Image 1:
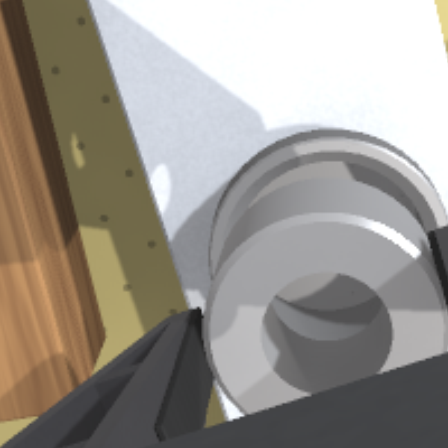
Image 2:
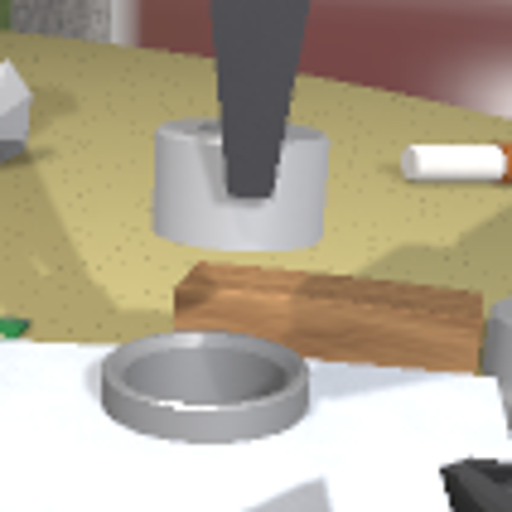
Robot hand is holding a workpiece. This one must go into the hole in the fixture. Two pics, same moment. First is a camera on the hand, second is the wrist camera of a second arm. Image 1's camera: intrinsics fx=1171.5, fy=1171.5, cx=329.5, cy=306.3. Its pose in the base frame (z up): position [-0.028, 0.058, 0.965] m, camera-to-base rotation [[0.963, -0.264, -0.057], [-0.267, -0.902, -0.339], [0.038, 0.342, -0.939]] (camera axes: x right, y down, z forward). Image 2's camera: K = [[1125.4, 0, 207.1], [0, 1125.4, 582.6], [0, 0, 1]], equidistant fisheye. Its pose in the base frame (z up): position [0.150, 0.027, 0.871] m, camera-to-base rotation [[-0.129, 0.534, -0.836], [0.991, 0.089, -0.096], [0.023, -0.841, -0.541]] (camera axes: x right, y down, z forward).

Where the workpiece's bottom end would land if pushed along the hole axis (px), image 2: (232, 366)
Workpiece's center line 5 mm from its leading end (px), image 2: (238, 202)
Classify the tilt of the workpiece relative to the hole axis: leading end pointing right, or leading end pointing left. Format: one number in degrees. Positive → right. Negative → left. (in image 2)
-1
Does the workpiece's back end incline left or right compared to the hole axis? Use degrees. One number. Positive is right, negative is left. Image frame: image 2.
1
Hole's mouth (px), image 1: (332, 260)
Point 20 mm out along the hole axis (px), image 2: (208, 258)
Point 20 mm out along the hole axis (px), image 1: (337, 305)
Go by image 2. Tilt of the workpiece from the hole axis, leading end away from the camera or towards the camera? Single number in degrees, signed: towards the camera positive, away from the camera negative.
2
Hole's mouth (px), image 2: (205, 365)
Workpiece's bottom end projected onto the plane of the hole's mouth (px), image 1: (321, 231)
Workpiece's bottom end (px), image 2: (237, 231)
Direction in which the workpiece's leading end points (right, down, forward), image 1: [0.00, -0.33, 0.94]
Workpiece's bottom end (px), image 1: (327, 286)
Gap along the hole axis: 25.0 mm
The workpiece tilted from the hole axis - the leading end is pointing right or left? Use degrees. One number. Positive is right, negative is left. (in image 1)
2
